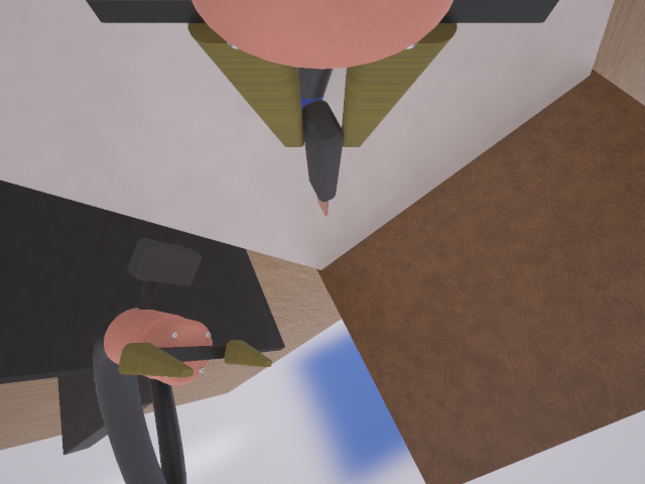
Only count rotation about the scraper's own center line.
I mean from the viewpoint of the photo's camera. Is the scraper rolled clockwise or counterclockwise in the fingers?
counterclockwise
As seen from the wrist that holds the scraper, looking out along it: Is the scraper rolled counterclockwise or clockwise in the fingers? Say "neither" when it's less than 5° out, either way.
counterclockwise
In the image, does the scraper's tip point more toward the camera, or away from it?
away
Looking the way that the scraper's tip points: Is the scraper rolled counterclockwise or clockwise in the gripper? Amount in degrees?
counterclockwise, 27°
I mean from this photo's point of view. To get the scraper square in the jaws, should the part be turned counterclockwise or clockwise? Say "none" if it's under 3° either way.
clockwise
